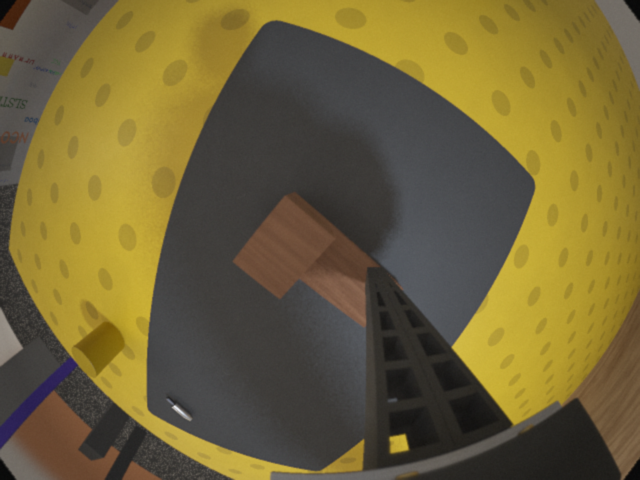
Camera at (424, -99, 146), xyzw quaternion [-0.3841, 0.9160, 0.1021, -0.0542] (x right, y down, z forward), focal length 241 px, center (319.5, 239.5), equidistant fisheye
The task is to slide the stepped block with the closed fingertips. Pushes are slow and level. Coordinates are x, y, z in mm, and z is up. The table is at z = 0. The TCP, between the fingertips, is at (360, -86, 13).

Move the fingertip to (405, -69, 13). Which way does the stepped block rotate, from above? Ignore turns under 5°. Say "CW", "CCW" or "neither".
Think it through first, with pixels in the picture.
The push goes from (373, 276) to (300, 245).
In the picture, it goes mostly left.
The center of mass is at (309, 252).
The push's line passes through the center of mass.
Pushing left, through the center of mass, slides it with almost no turn.
Answer: neither
